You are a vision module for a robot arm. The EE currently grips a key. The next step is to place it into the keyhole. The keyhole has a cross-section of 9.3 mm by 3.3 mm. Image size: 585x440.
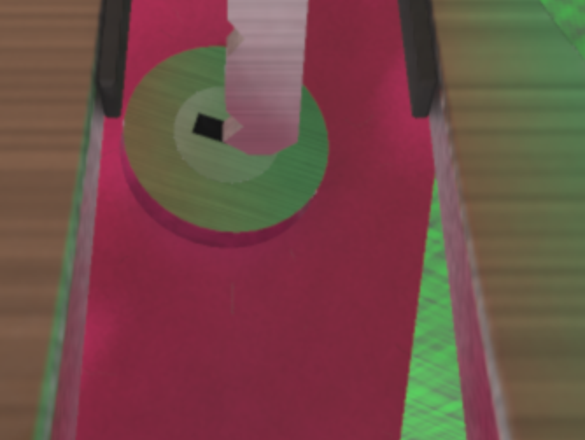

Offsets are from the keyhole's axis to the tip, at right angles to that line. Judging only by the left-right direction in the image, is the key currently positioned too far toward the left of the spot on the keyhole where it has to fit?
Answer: No
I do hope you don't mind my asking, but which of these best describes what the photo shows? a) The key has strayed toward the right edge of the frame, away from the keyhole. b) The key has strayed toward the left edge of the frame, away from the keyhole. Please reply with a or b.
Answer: a
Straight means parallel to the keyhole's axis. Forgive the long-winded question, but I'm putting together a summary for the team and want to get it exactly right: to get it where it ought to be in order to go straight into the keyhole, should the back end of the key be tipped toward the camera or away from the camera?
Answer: Away
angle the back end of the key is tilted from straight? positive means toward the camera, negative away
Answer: +3°
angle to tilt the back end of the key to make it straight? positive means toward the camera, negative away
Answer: -3°
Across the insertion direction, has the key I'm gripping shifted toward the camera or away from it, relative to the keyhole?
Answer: It has shifted toward the camera.
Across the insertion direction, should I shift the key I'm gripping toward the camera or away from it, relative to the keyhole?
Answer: I should shift it away from the camera.
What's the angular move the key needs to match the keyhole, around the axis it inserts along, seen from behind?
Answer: 14 degrees clockwise
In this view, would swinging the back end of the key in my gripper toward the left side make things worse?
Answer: Yes
